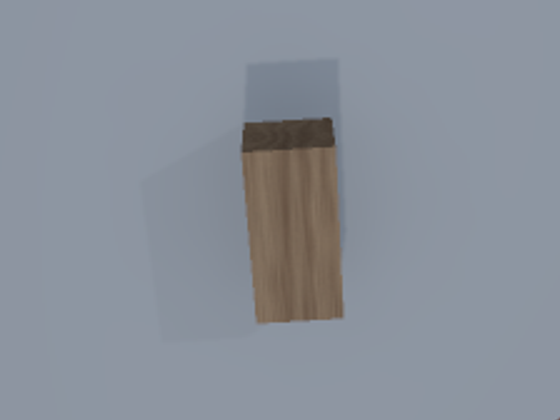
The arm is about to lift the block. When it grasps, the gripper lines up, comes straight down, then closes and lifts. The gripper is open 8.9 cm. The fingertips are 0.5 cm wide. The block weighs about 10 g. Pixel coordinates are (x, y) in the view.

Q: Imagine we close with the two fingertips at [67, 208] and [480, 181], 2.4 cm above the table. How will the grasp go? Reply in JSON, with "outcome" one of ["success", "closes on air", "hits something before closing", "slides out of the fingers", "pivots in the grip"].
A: {"outcome": "closes on air"}
